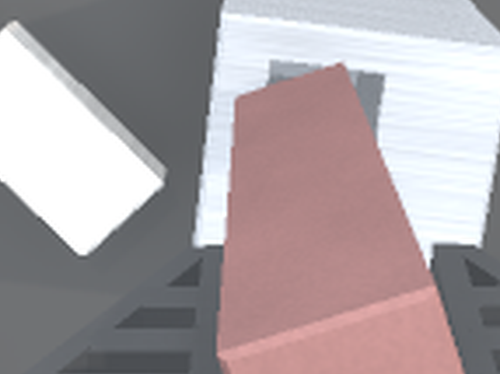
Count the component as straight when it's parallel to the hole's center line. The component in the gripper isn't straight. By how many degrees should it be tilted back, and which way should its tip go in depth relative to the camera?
2°, tip toward the camera
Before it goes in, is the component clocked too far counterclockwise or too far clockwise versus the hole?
counterclockwise
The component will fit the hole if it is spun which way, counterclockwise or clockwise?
clockwise
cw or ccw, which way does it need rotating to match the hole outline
cw
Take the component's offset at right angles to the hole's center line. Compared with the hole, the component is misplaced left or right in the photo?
Left
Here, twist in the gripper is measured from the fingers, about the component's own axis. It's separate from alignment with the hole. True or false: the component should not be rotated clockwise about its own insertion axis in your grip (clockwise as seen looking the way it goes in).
False
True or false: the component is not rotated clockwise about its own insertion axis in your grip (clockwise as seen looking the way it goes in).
True
